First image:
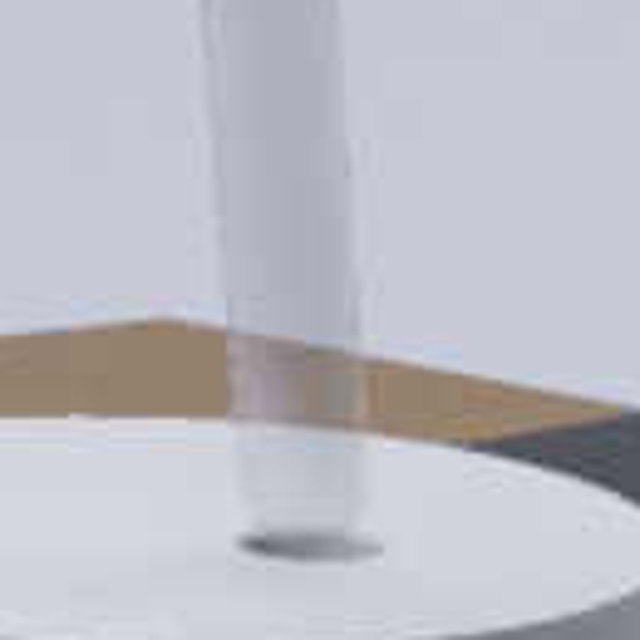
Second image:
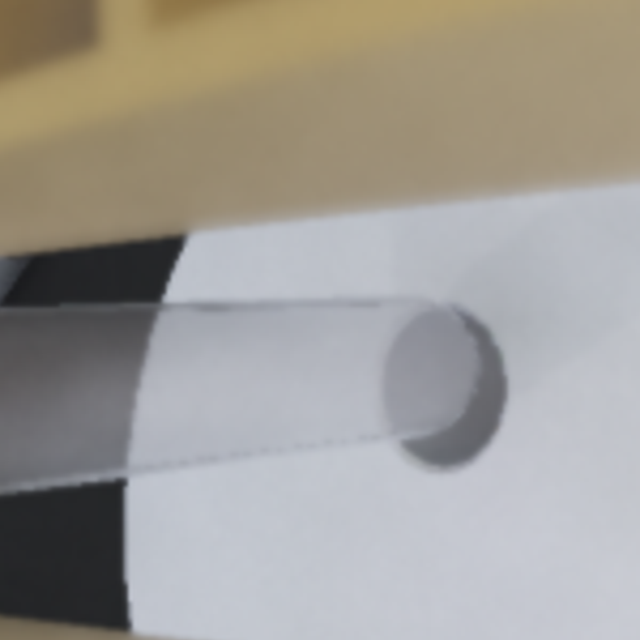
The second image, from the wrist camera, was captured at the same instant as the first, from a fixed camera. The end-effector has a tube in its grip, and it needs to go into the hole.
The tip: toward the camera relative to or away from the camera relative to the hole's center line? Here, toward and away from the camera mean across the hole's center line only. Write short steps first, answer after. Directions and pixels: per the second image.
The second image: tip at (445, 363), hole at (437, 387)
The first image: tip at (309, 545), hole at (311, 542)
Let g be the gap along the axis, d the offset away from the second image's camera, and s the offset downward in the second image
s ≈ -2.3 mm
In the second image it looks -0.9 mm out along the axis: 0.59 g + 0.81 d + 0.01 s = -0.9
In the first image it looks -0.3 mm out along the axis: 0.97 g + 0.09 d + 0.2 s = -0.3
Solving: g = 0.3 mm, d = -1.3 mm
=> toward
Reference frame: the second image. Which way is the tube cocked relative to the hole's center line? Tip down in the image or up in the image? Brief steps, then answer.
Tip at (445, 363)
50 mm back along its center line: (114, 391)
If it were straight, that would be at (75, 368)
The difference has a component of 24.0 px down in the image
At about 12.79 px/mm, that's 24.0 / 12.79 = 1.9 mm
Its back end leans asin(1.9 / 50) = 2° that way, so its tip points up in the image
=> up
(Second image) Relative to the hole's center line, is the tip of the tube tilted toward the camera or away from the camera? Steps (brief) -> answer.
Tip at (445, 363)
50 mm back along its center line: (114, 391)
If it were straight, that would be at (75, 368)
The difference has a component of 36.4 px toward the camera
At about 8.59 px/mm, that's 36.4 / 8.59 = 4.2 mm
Its back end leans asin(4.2 / 50) = 5° that way, so its tip points away from the camera
=> away
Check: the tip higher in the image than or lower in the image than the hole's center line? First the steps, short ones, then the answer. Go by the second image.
Tip at (445, 363), hole at (437, 387)
Gap along the axis ≈ 0.3 mm
Pushed straight in, it lands at (447, 363)
Its miss has a component of 23.8 px up in the image
Scale that way ≈ 10.24 px/mm
Offset = 23.8 / 10.24 = 2.3 mm
=> higher
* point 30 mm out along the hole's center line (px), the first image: (317, 252)
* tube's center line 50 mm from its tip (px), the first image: (272, 40)
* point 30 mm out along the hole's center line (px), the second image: (236, 392)
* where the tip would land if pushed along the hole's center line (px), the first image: (309, 548)
